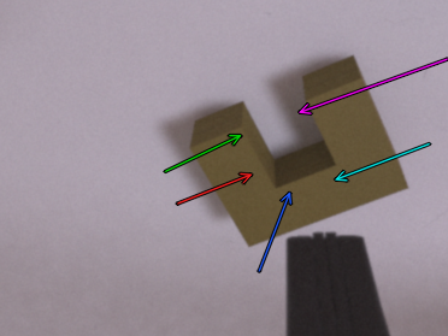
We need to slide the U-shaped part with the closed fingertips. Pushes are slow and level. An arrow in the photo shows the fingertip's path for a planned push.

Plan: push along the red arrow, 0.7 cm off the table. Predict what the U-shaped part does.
It slides along with almost no turn.
